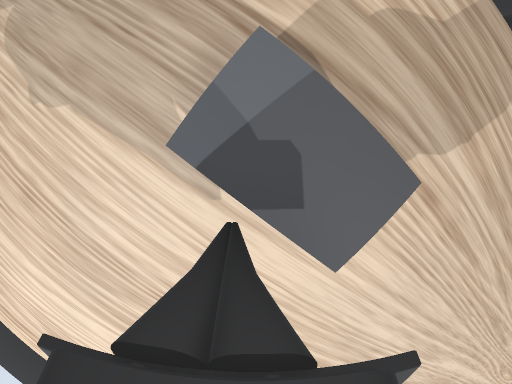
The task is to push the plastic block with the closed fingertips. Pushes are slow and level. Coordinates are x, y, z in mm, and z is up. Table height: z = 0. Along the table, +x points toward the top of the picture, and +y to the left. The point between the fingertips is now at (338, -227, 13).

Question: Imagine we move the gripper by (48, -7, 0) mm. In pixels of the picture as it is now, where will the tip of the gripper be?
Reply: (243, 134)

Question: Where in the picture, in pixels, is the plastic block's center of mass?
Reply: (296, 150)

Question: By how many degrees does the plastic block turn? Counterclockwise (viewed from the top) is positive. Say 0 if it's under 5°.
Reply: -26
